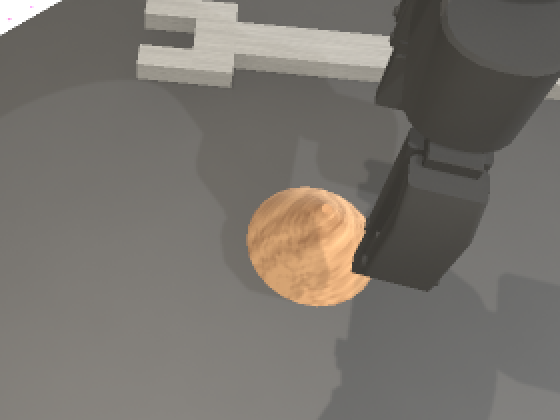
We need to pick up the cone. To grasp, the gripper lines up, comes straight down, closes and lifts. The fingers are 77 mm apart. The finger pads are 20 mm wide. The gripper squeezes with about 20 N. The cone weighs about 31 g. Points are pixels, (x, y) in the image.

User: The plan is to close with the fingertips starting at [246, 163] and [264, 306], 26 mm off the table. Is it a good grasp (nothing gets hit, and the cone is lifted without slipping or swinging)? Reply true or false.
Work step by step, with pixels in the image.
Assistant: Way in: clear.
Between the pads: nothing. They close 10 mm to the side of it.
Answer: false
